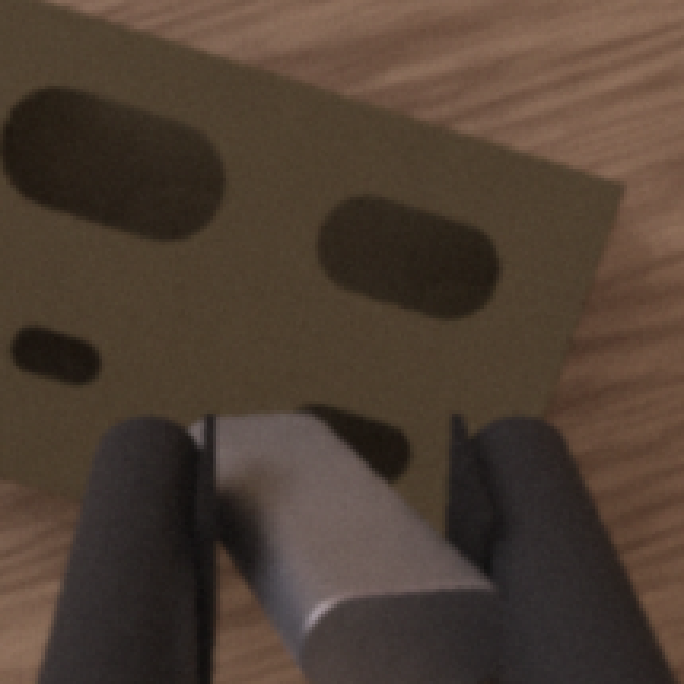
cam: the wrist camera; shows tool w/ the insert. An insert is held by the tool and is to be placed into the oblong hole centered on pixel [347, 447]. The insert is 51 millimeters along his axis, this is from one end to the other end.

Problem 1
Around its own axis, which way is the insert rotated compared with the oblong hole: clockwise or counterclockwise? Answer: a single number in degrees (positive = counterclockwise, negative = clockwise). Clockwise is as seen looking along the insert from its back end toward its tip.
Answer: 17
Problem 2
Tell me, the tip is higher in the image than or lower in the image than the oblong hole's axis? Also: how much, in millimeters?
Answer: Higher, 8 mm
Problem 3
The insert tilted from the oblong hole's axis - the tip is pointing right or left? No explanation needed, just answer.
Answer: Left
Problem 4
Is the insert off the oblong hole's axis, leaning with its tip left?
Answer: Yes
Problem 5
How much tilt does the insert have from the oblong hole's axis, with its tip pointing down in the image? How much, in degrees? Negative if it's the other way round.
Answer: -5
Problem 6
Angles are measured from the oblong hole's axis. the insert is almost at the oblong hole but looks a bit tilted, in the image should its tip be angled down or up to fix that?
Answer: its tip should be angled down.
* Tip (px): (255, 454)
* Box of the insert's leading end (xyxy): [175, 412, 332, 496]
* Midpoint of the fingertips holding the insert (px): (331, 508)
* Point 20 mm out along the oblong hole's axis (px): (354, 478)
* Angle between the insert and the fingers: 16 degrees
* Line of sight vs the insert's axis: 22 degrees
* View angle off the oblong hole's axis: 12 degrees
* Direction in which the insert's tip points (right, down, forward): [-0.24, -0.23, 0.94]
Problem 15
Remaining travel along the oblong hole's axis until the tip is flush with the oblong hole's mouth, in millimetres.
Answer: Hard to tell from nearly end-on: probably 38 to 60 mm. A look from the side would settle it.
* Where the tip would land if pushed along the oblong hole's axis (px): (262, 390)
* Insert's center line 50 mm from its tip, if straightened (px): (240, 585)
